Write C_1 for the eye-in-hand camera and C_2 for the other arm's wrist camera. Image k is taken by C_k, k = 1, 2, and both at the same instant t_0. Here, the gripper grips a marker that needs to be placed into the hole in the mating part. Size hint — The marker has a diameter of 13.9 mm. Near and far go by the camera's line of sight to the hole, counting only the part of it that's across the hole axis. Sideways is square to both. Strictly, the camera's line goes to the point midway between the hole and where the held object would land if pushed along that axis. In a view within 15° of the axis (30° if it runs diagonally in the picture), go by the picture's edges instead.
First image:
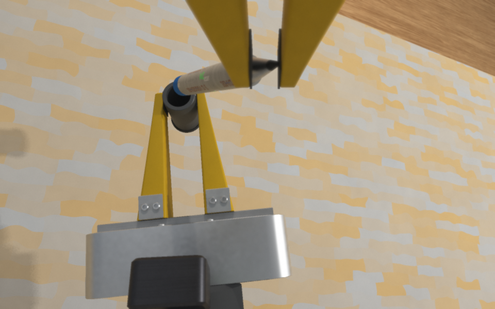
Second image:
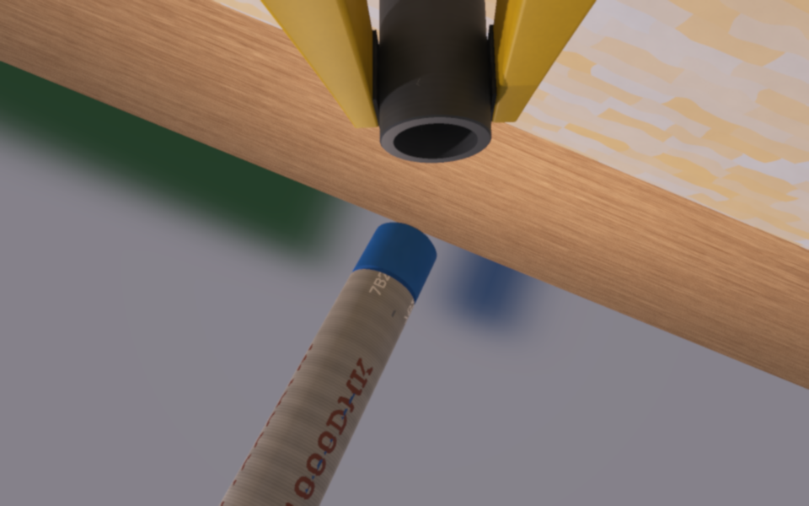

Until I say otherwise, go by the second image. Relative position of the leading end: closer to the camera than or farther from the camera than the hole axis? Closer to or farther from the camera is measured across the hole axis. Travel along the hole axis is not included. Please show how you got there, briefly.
The second image: leading end at (407, 242), hole at (435, 142)
The first image: leading end at (182, 85), hole at (178, 95)
Let g be the gap along the axis, d the offset away from the second image's camera, and s the offset to the right in the second image
s ≈ -6.5 mm
In the second image it looks 20.1 mm out along the axis: 0.91 g + 0.41 d + 0.01 s = 20.1
In the first image it looks 5.4 mm out along the axis: 0.44 g + 0.86 d + 0.27 s = 5.4
Solving: g = 23.9 mm, d = -3.9 mm
Final answer: closer

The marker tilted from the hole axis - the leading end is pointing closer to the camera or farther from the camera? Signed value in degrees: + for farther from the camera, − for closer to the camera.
24

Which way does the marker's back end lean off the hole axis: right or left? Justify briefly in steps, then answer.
Leading end at (407, 242)
50 mm back along its center line: (288, 471)
If it were straight, that would be at (410, 499)
The difference has a component of 109.2 px left
At about 5.72 px/mm, that's 109.2 / 5.72 = 19.1 mm
Its back end leans asin(19.1 / 50) = 22° that way, so its leading end points right
Final answer: left
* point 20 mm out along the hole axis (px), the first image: (173, 83)
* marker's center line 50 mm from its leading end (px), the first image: (205, 80)
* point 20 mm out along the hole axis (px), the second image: (437, 228)
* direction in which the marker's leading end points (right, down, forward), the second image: [0.38, -0.75, 0.54]
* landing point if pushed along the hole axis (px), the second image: (406, 135)
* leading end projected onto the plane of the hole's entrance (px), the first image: (187, 99)

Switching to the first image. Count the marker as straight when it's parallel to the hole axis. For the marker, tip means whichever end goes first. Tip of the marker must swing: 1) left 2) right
2
